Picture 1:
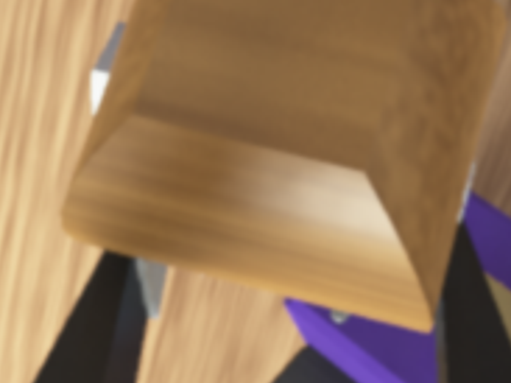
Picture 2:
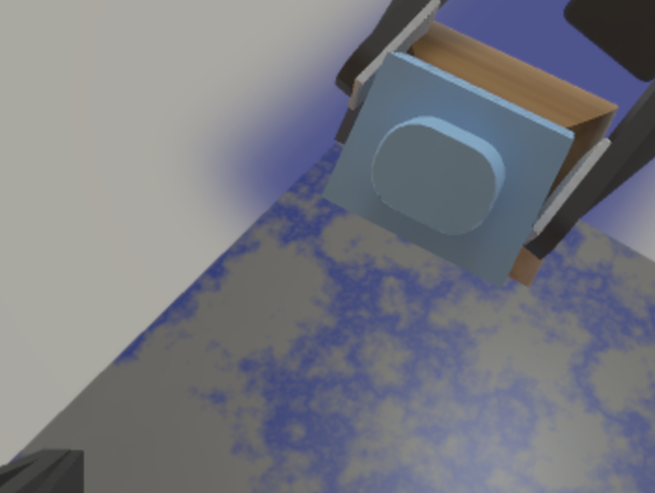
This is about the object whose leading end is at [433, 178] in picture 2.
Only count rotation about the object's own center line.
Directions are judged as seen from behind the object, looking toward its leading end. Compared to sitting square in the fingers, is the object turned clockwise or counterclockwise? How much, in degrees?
clockwise, 15°
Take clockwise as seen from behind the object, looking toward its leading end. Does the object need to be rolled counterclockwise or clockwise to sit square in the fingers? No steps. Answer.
counterclockwise
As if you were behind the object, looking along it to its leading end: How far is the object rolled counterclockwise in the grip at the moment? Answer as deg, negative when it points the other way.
-15
